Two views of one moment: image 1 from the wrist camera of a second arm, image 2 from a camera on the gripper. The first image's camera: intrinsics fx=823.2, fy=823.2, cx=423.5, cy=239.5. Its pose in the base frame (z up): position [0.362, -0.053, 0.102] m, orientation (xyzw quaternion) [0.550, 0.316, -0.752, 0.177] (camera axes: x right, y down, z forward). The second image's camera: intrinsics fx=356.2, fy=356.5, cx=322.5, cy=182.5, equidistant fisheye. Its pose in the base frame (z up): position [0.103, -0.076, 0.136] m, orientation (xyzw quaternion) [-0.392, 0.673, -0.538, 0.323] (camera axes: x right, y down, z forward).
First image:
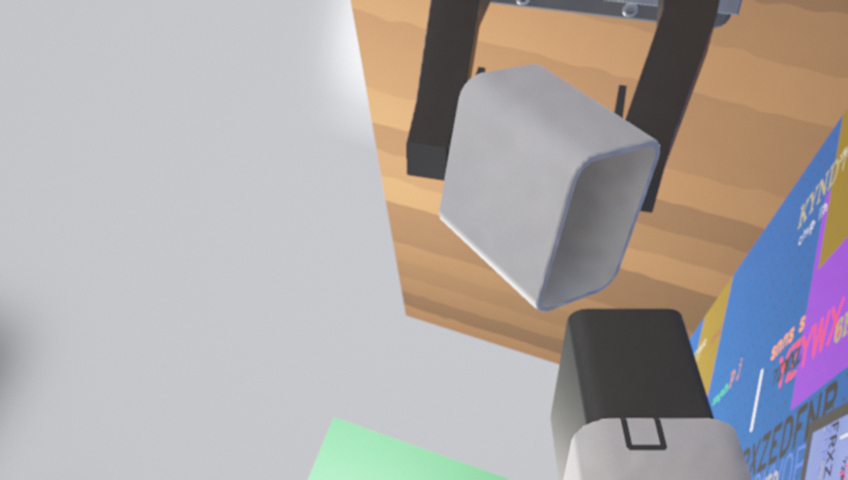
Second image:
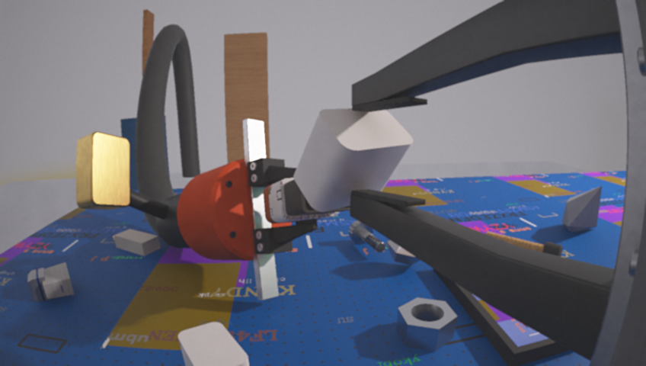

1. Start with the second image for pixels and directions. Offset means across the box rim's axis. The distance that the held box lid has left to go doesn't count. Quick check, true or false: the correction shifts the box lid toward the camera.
False
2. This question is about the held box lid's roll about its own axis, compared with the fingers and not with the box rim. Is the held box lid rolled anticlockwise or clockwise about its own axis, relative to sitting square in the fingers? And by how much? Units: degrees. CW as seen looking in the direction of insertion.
anticlockwise, 9°
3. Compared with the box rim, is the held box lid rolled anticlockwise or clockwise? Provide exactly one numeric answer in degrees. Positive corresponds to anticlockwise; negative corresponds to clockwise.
10
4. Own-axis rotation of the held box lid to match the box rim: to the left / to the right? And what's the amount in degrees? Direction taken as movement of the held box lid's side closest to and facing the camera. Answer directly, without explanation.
left, 10°
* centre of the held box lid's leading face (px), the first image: [597, 229]
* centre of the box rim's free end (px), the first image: [612, 371]
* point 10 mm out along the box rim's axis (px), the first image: [603, 329]
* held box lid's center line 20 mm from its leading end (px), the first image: [532, 178]
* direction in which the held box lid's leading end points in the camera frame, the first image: [0.56, 0.55, -0.62]
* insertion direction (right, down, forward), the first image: [0.00, 0.67, -0.74]
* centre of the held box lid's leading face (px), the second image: [337, 185]
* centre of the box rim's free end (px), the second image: [329, 192]
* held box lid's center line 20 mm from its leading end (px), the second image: [354, 152]
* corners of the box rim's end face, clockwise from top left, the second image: [299, 175], [354, 173], [358, 208], [302, 213]
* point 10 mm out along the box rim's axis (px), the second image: [339, 190]
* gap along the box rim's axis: 26.5 mm
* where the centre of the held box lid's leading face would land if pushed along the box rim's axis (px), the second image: [312, 193]
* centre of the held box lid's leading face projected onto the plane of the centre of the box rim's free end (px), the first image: [621, 333]
